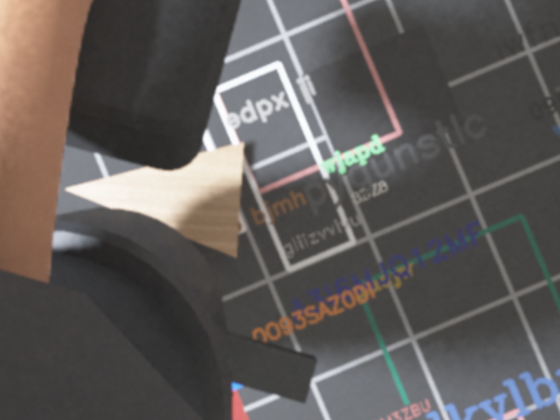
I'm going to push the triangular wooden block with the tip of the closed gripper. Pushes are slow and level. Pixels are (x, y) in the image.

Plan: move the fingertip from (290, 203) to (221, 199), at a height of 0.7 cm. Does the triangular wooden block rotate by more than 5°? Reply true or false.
false
